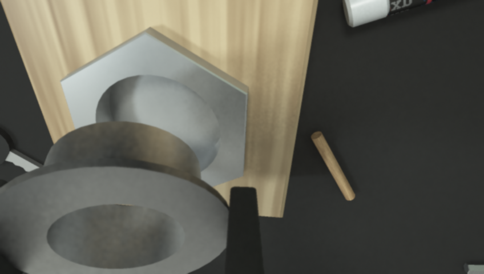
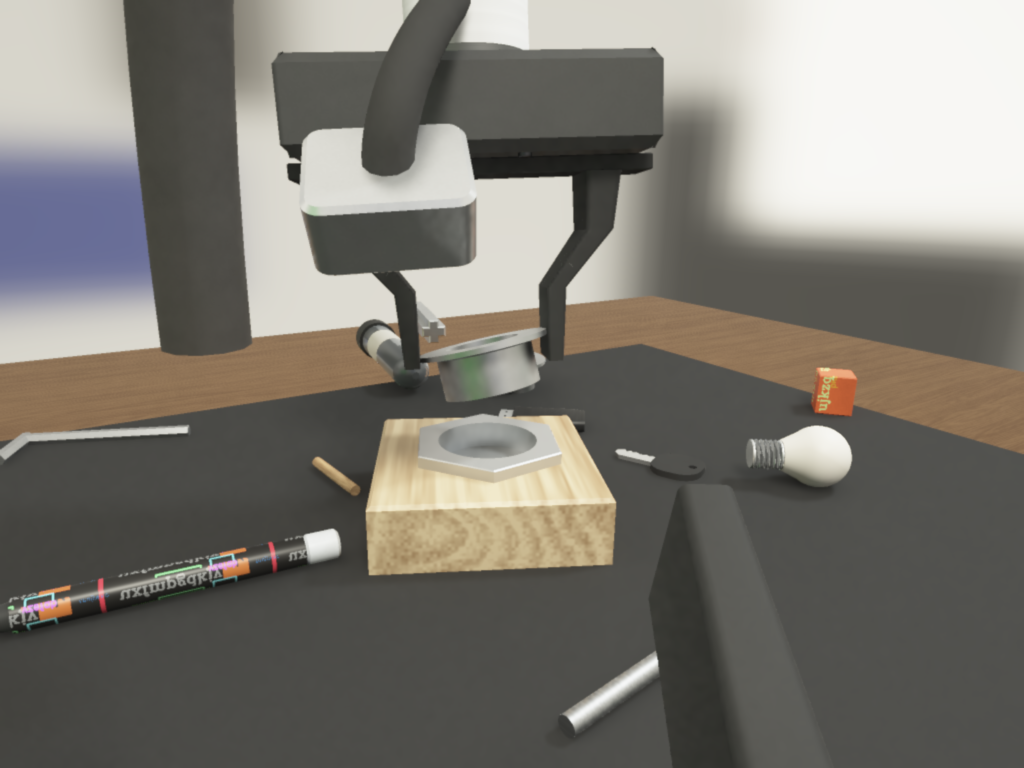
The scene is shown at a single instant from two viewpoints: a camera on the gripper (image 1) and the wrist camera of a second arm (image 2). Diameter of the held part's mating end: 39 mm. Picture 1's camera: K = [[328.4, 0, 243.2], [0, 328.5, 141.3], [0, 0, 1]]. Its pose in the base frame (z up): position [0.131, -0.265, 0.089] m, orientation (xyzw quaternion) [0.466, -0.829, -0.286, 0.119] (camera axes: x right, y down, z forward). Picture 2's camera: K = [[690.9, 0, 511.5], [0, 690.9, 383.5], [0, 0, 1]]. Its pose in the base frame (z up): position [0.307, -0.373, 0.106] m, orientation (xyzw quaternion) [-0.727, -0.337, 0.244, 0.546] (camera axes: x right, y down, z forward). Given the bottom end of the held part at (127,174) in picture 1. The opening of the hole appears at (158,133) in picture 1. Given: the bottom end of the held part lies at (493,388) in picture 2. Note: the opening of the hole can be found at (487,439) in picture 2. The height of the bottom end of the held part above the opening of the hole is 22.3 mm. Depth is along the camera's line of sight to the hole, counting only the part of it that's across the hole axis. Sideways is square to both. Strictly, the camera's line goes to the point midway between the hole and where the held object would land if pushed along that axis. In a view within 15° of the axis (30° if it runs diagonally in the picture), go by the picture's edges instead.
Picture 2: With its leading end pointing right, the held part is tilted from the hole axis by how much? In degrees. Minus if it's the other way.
13
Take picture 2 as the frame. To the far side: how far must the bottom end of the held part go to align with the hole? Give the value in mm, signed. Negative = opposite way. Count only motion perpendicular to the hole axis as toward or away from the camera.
1.3
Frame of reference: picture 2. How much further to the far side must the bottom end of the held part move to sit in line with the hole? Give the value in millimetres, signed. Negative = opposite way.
1.3
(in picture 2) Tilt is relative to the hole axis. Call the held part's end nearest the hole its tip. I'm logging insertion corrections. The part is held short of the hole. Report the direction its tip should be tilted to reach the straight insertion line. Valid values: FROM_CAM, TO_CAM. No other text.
FROM_CAM
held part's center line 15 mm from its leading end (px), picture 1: (121,223)
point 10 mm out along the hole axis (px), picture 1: (149,151)
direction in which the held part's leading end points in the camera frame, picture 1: [-0.14, -0.71, 0.69]
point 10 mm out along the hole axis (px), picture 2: (487,416)
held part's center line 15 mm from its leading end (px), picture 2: (484,352)
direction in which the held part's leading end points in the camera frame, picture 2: [0.22, 0.97, 0.14]
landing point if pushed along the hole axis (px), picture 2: (492,440)
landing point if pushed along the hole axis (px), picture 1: (152,129)
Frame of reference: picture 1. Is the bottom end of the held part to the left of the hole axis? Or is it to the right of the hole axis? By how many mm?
left, 2.4 mm
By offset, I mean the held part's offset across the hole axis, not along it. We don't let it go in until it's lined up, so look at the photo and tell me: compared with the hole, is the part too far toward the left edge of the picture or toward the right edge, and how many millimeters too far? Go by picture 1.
Toward the left edge, 2.4 mm
